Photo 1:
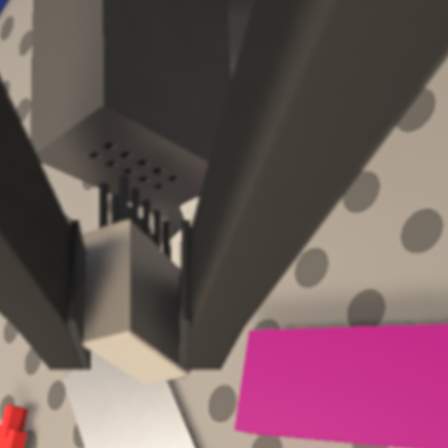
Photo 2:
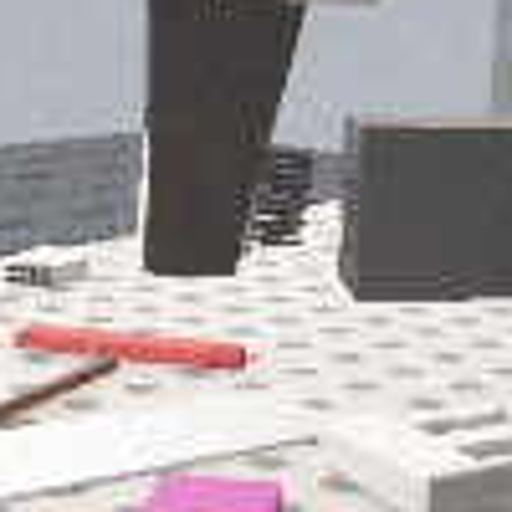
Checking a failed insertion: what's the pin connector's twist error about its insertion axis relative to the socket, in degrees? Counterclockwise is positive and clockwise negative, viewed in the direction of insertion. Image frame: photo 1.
-19°

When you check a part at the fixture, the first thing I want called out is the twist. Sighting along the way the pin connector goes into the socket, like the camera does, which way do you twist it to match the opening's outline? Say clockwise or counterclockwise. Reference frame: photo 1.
counterclockwise

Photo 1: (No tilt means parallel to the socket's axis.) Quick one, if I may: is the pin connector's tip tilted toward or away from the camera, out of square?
Away

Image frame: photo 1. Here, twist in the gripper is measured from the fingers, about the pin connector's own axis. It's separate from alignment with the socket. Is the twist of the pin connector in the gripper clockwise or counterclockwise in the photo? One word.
counterclockwise

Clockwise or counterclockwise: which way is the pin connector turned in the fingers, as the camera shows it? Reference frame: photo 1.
counterclockwise

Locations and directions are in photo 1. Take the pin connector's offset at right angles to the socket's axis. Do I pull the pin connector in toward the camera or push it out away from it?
Push it out away from the camera, 1.8 mm.

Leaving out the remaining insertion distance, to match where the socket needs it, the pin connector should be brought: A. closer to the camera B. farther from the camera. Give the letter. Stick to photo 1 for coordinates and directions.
B
